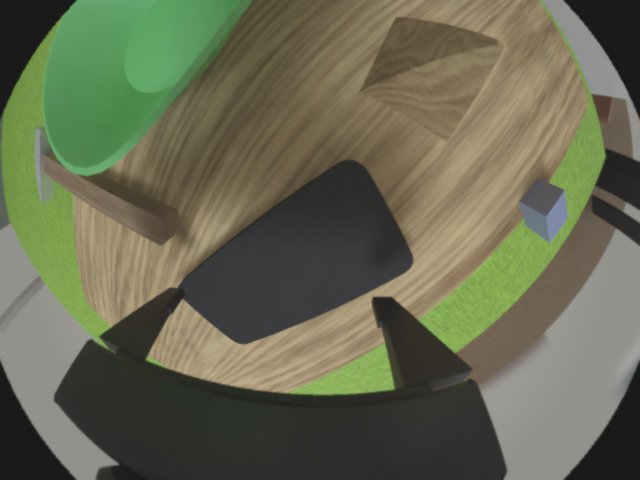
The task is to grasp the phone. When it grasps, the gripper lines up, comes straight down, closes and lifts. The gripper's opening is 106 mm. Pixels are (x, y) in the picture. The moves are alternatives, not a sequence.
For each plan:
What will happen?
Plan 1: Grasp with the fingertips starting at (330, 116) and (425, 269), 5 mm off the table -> A finger catches its edge, and pushes it aside.
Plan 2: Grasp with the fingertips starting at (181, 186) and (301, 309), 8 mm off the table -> A finger hits the bowl on the way in.
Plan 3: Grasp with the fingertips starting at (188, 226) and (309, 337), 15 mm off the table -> The fingers miss it, and close on air.
